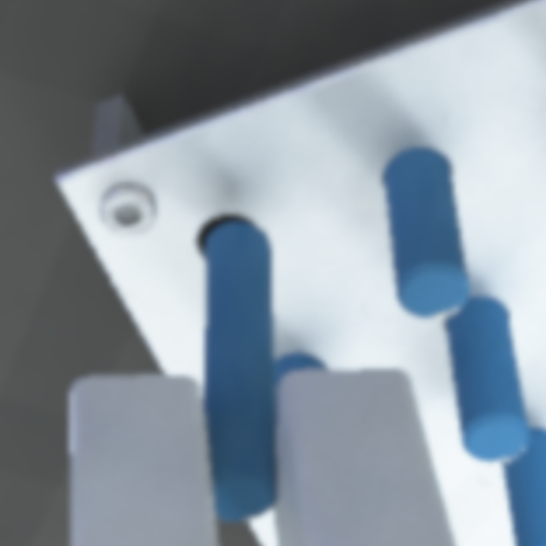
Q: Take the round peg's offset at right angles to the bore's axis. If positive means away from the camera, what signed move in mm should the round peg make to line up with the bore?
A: +2.1 mm

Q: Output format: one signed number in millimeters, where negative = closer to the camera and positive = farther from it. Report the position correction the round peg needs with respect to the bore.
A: 2.1

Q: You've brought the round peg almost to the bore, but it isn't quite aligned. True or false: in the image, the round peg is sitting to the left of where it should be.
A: False

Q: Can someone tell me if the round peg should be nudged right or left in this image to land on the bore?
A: It should be nudged left.
